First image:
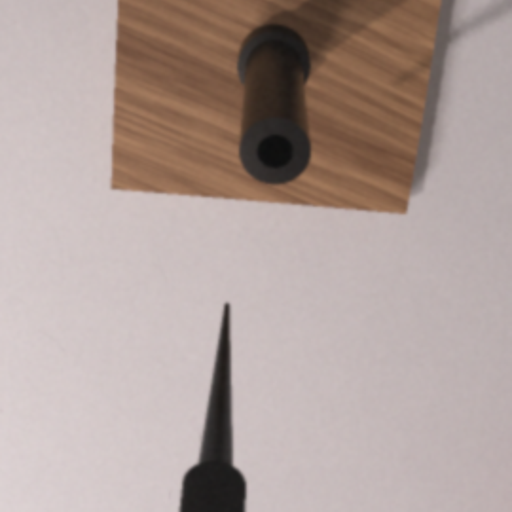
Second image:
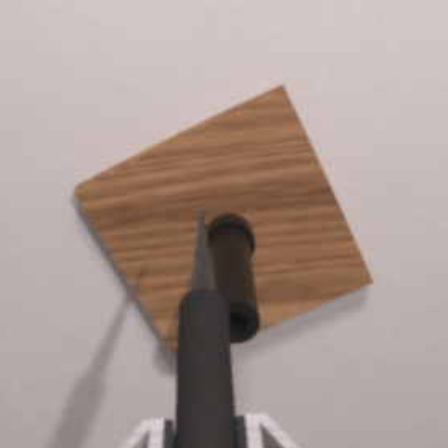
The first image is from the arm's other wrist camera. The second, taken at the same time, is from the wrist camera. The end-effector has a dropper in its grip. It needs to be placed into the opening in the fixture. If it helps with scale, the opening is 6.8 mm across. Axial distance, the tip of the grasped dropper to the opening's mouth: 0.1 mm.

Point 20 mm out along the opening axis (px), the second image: (239, 360)
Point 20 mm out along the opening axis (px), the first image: (275, 196)
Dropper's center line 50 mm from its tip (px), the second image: (203, 300)

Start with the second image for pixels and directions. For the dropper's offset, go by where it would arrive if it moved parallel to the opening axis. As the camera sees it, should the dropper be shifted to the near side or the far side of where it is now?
the far side

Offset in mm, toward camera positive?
34 mm
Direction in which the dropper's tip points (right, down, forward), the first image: [0.00, -0.46, 0.89]
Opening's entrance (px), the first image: (275, 151)
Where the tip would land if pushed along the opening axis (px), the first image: (227, 304)

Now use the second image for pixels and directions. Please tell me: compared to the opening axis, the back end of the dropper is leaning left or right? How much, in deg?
0.0°
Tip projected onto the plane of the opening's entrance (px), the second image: (201, 212)
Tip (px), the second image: (201, 212)
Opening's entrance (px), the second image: (236, 323)
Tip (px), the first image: (227, 305)

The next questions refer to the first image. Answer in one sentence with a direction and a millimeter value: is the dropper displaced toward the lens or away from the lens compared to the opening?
It is displaced 34 mm away from the lens.
